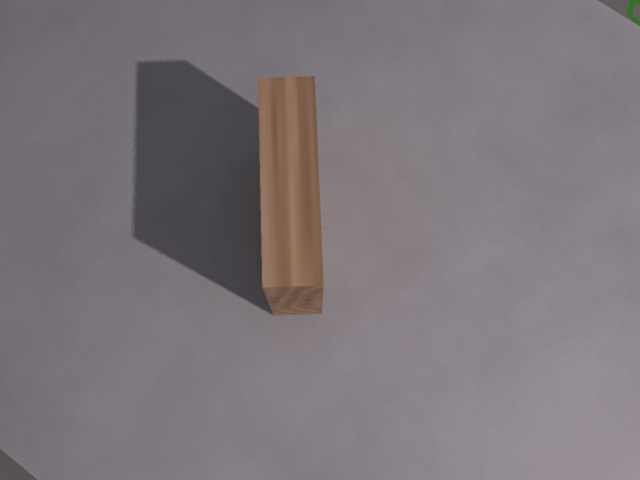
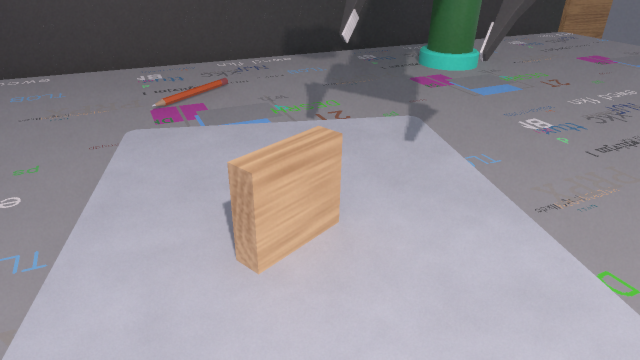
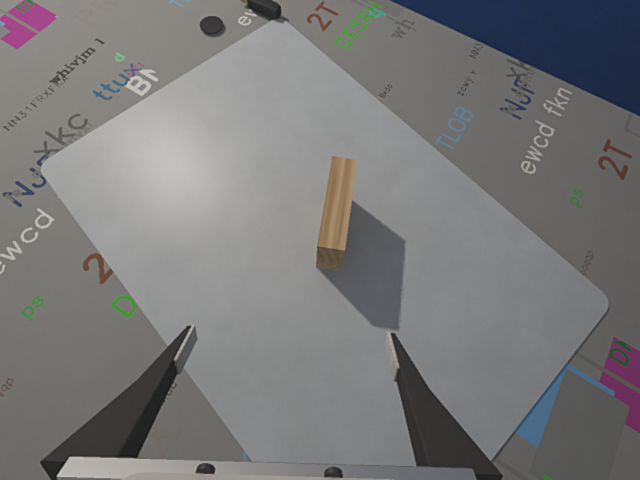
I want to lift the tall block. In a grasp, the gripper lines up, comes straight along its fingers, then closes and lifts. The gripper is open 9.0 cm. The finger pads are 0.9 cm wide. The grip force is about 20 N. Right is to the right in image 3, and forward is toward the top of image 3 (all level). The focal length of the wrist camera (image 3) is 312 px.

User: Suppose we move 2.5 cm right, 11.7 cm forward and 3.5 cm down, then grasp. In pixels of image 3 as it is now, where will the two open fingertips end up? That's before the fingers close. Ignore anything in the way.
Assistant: (271, 158) and (399, 163)

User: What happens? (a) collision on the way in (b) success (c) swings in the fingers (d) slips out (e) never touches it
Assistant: e

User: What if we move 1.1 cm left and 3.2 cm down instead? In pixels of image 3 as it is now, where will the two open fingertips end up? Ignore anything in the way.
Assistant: (196, 333) and (353, 338)

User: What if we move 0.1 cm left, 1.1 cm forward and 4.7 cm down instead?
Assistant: (223, 315) and (366, 320)

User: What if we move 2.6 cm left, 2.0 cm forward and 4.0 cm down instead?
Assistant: (181, 298) and (327, 304)

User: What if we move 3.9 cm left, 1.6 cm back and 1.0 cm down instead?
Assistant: (117, 367) and (303, 373)

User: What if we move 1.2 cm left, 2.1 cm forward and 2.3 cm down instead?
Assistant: (194, 293) and (353, 299)

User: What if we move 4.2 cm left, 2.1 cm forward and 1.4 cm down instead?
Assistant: (131, 290) and (300, 297)
